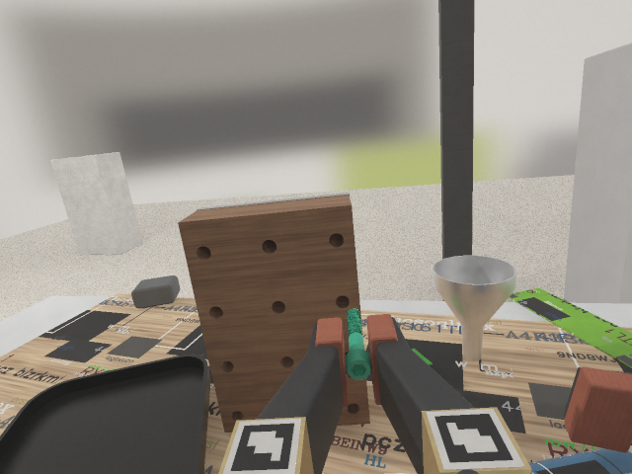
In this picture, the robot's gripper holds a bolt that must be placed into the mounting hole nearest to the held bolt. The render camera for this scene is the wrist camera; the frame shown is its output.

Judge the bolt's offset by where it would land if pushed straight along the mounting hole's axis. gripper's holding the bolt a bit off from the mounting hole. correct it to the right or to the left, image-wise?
to the left
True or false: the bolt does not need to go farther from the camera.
False
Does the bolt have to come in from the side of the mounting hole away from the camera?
No
